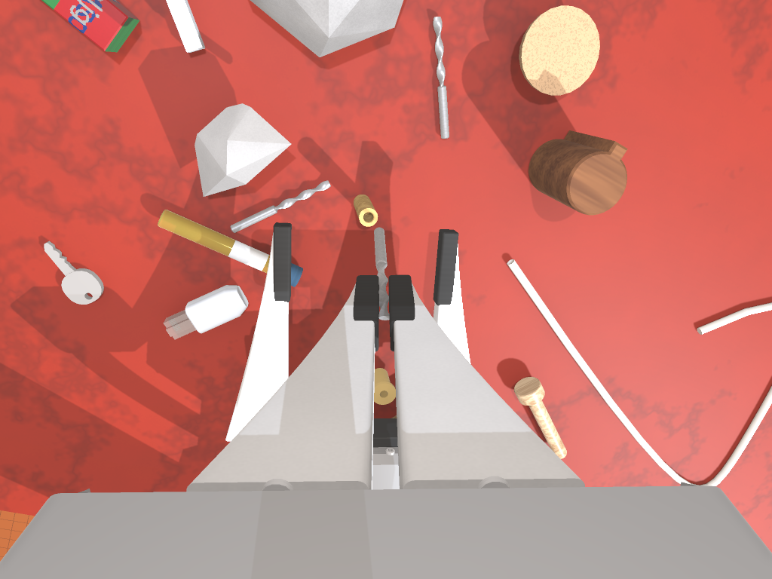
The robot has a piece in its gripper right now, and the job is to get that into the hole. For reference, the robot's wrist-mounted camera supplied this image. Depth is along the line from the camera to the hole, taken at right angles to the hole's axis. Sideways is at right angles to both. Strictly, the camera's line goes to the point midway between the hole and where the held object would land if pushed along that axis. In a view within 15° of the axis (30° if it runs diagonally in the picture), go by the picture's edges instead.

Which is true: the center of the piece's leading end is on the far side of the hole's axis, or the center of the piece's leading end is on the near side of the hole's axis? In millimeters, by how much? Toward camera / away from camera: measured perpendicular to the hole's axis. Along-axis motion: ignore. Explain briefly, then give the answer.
Leading end at [379, 231], hole at [368, 217]
Gap along the axis ≈ 37.1 mm
Pushed straight in, it lands at [369, 210]
Its miss has a component of 6.3 px to the near side
Scale that way ≈ 1.94 px/mm
Offset = 6.3 / 1.94 = 3.2 mm
Answer: Near side, 3.2 mm
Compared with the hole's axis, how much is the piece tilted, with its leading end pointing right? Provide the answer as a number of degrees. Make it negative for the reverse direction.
11
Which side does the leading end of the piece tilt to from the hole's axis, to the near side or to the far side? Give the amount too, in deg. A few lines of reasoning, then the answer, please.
Leading end at [379, 231]
50 mm back along its center line: [384, 302]
If it were straight, that would be at [398, 272]
The difference has a component of 24.2 px to the far side
At about 2.58 px/mm, that's 24.2 / 2.58 = 9.4 mm
Its back end leans asin(9.4 / 50) = 11° that way, so its leading end points to the near side
Answer: Near side, 11°
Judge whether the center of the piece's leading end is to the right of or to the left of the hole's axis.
Right
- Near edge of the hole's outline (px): [366, 212]
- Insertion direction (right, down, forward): [-0.14, -0.38, 0.91]
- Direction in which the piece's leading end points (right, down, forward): [-0.05, -0.60, 0.80]
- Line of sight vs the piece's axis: 31°
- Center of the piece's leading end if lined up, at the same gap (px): [378, 239]
